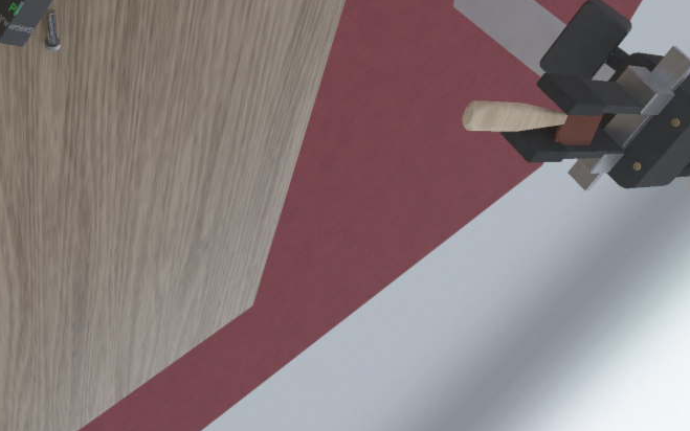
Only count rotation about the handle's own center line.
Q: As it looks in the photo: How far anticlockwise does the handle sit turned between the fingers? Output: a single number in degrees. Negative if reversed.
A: 17

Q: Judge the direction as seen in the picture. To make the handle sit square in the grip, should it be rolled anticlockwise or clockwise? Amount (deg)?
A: 17° clockwise
